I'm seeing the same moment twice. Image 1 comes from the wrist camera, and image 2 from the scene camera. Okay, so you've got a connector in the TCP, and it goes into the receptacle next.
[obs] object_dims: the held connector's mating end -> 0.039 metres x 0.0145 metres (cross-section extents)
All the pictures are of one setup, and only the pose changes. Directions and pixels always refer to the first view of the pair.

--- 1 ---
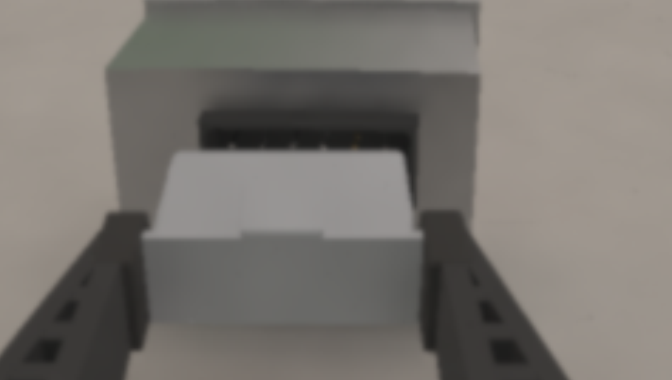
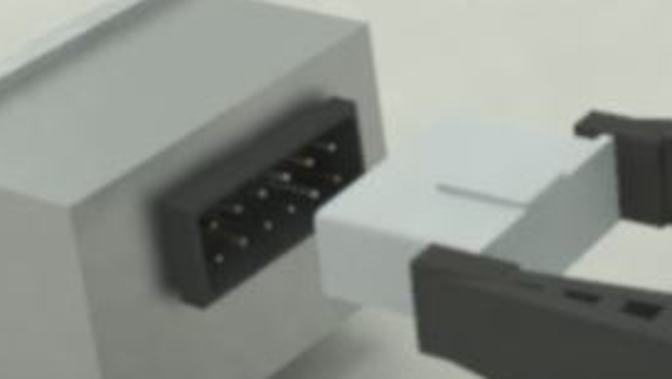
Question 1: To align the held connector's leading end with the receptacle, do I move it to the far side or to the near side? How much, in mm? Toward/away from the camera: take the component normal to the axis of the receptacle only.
6 mm to the far side
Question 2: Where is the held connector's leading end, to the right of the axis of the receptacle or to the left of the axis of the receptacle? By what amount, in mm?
2 mm left
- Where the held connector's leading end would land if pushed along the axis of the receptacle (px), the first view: (302, 133)

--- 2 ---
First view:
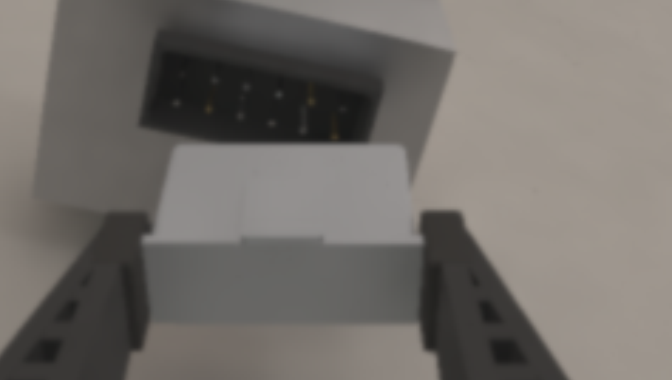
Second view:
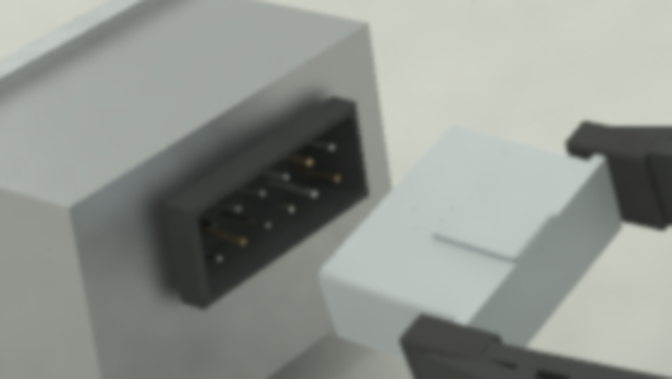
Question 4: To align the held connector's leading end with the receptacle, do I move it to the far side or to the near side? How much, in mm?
5 mm to the near side
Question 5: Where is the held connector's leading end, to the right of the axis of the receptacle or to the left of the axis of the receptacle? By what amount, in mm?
7 mm right
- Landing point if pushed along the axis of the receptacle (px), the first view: (292, 135)

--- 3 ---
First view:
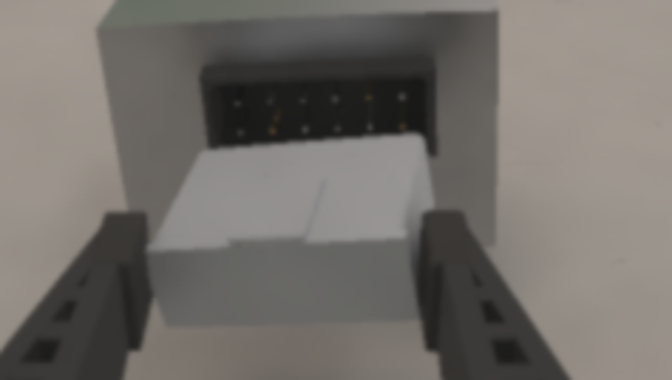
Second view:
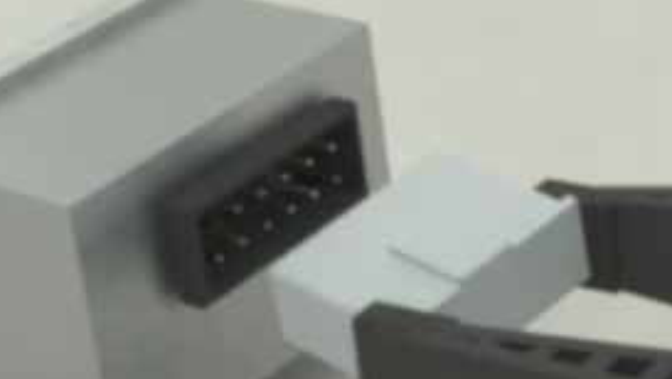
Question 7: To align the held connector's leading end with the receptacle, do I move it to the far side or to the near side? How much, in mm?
3 mm to the near side
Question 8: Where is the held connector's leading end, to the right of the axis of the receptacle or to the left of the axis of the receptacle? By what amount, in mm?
1 mm right
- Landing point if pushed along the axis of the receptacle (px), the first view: (321, 134)
